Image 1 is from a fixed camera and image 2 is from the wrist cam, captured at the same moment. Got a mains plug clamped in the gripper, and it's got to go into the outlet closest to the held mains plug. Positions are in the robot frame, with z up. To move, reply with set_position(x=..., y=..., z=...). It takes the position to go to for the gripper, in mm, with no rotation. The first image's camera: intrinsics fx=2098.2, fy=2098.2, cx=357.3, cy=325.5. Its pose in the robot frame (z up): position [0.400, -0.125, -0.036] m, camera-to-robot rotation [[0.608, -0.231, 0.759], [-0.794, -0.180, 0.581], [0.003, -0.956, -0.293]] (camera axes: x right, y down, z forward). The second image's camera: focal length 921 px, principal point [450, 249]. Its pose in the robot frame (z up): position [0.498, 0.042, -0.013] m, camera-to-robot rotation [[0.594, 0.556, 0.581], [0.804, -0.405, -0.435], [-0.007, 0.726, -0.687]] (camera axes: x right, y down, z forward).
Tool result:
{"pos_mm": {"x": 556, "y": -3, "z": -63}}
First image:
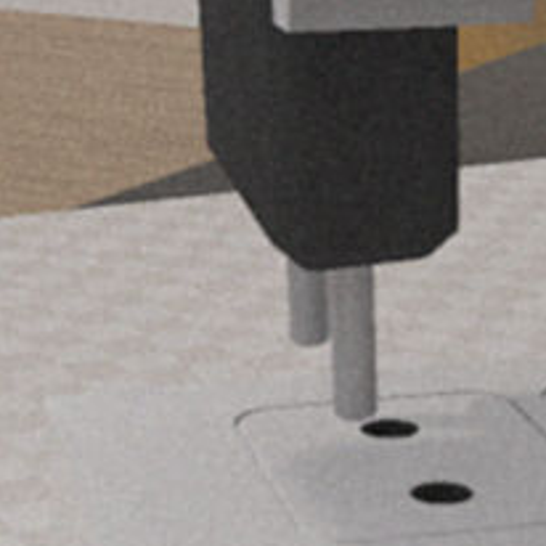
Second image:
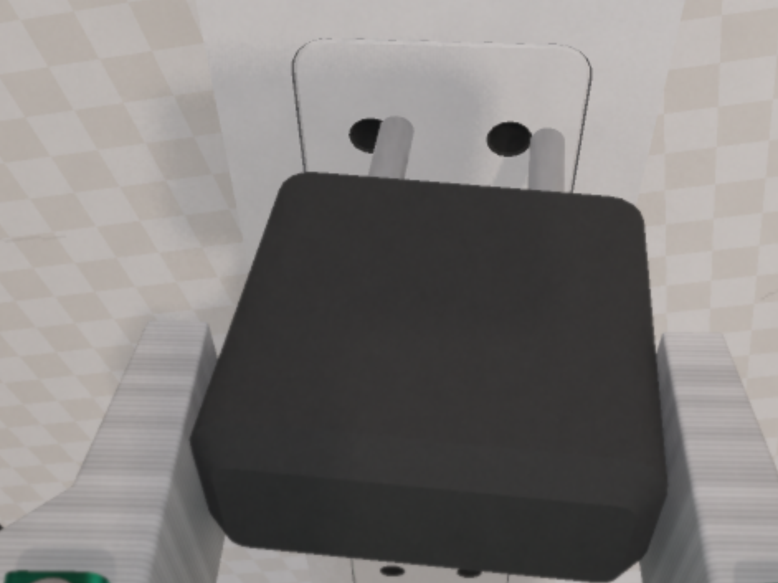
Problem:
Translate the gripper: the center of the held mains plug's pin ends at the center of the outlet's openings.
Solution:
set_position(x=560, y=-11, z=-71)

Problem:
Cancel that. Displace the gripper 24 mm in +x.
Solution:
set_position(x=580, y=-3, z=-63)
